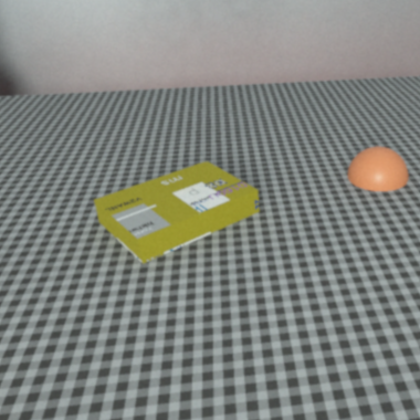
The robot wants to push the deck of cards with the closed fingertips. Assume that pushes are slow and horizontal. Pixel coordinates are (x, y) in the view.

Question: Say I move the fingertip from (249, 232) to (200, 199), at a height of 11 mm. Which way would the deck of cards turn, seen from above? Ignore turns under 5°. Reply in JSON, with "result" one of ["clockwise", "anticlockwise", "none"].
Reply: {"result": "anticlockwise"}
